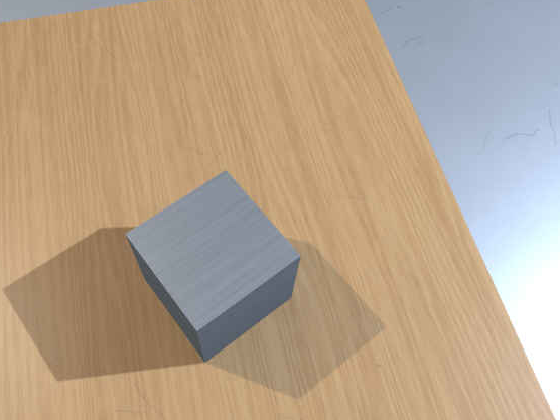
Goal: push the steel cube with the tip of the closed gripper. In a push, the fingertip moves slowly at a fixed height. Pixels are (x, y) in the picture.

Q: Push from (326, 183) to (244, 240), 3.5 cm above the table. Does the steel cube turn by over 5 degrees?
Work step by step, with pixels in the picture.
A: In the picture, it goes mostly left.
The center of mass is at (215, 268). Projected to the push's height, it's at (214, 261).
The push's line passes through the center of mass.
Pushing left, through the center of mass, slides it with almost no turn.
Answer: No
